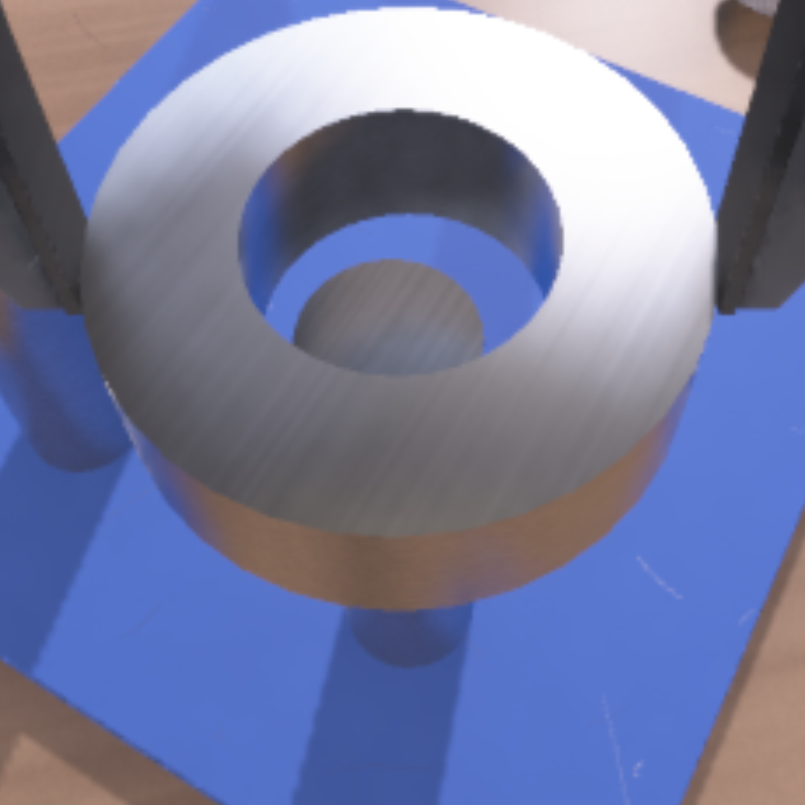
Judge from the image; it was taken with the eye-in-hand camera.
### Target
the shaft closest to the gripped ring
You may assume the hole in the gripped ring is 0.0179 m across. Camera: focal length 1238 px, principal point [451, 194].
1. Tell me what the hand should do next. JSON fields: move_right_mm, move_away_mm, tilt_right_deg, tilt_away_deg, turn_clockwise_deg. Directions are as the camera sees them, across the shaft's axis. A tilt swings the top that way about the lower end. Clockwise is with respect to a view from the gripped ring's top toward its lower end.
{"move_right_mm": -1.2, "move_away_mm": 0.8, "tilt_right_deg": 0, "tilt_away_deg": 0, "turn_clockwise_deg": 0}

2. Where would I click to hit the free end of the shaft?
[388, 338]

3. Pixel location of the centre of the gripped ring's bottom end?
[406, 331]

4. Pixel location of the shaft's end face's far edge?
[383, 259]

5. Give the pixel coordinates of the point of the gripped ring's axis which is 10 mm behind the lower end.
[401, 238]

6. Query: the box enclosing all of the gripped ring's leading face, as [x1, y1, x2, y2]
[122, 119, 688, 609]

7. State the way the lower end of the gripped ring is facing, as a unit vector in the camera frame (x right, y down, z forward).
[0.00, 0.60, 0.80]

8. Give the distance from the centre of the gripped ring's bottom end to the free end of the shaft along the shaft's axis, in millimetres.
2.1 mm

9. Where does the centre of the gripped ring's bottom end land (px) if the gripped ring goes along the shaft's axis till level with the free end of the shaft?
[407, 348]

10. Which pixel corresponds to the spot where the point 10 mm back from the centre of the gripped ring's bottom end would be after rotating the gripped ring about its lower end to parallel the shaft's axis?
[401, 238]
